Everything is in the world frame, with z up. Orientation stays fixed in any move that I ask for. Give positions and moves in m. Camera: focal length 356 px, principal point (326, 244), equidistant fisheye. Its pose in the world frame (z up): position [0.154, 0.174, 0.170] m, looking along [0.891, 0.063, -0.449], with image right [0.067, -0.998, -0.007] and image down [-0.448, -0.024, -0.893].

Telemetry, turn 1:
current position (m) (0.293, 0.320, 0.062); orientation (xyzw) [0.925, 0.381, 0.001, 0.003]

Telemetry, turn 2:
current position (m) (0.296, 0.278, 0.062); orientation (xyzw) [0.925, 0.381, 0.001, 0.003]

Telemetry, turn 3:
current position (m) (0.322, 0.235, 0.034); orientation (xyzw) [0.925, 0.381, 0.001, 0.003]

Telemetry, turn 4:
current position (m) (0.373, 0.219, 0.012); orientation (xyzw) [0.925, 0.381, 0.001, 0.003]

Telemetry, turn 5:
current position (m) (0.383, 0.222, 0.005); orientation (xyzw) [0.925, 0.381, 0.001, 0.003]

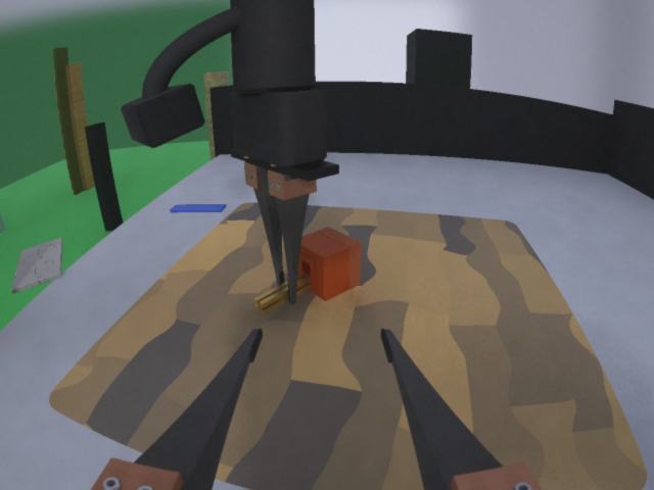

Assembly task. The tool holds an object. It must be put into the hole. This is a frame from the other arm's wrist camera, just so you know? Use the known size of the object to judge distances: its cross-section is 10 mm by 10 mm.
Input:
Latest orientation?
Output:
[0.925, 0.381, 0.001, 0.003]
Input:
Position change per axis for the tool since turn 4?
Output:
(0.010, 0.003, -0.007)
